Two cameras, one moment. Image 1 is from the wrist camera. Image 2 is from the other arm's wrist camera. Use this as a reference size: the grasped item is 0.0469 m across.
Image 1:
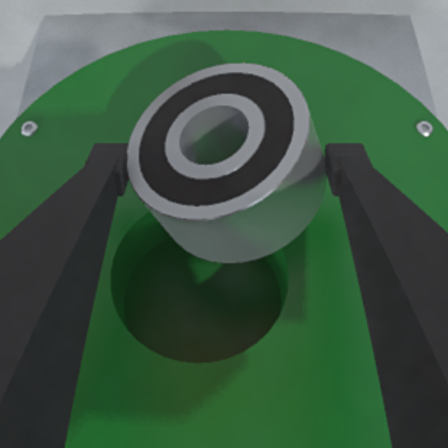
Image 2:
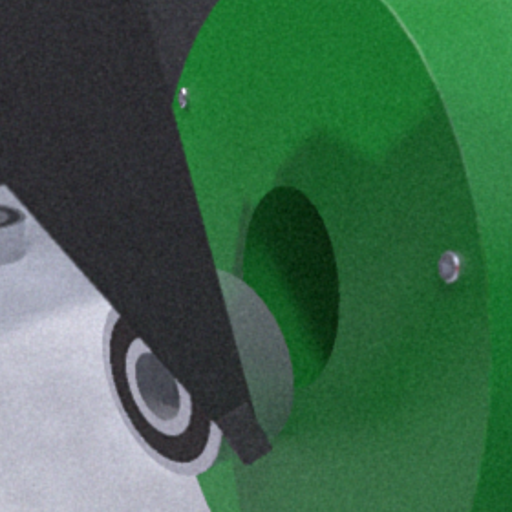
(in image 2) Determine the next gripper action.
Tilt the grasped item's tail end 12 degrees up in the image and 14 degrees away from the camera, pivoting on its leading end. Shift the grasped item 15.2 mm up in the image and 21.3 mm towards the camera. Then guide it straight in.
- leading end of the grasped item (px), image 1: [241, 183]
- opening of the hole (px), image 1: [198, 275]
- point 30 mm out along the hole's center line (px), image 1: [192, 228]
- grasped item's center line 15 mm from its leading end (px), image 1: [223, 152]
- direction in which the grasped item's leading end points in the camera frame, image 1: [0.31, 0.59, 0.74]
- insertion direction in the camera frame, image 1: [0.00, 0.56, 0.83]
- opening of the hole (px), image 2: [286, 287]
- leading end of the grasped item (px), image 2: [227, 357]
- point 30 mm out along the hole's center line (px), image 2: [166, 300]
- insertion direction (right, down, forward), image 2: [0.95, -0.12, 0.28]
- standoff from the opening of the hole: 7.6 mm
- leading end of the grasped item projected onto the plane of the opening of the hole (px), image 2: [254, 353]
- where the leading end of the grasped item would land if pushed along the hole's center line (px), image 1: [240, 197]
